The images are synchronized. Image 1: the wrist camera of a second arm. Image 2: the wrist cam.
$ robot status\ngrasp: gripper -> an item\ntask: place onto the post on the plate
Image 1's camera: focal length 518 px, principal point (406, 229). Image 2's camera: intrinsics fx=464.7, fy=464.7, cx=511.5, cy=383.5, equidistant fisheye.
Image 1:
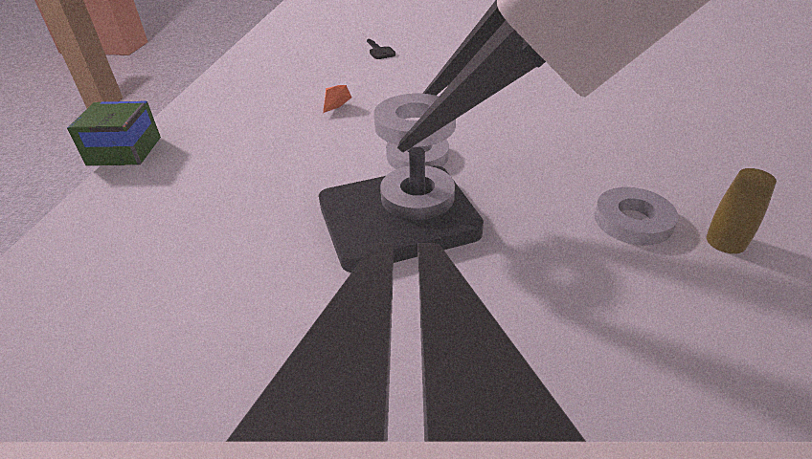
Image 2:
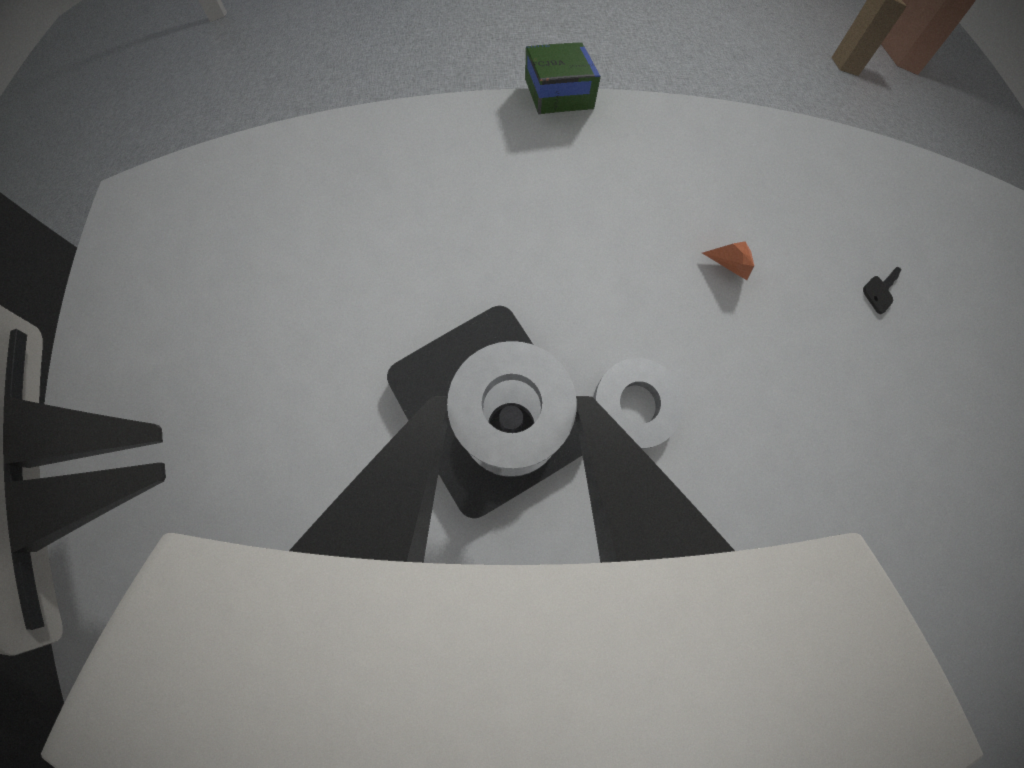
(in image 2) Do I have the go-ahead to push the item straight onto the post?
Yes. It's lined up and straight, so slide it straight on.
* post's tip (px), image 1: (416, 151)
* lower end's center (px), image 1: (415, 126)
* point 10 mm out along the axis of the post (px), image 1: (416, 136)
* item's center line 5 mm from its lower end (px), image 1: (415, 118)
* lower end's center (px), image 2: (512, 407)
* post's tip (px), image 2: (511, 417)
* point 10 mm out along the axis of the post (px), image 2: (511, 413)
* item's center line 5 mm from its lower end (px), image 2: (511, 405)
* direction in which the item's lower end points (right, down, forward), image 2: [0.00, 0.24, 0.97]
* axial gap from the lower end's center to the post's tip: 16.0 mm
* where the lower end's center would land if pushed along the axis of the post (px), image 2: (512, 415)
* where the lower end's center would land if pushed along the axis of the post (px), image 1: (415, 151)
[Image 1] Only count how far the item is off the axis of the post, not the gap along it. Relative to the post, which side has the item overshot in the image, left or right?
Left
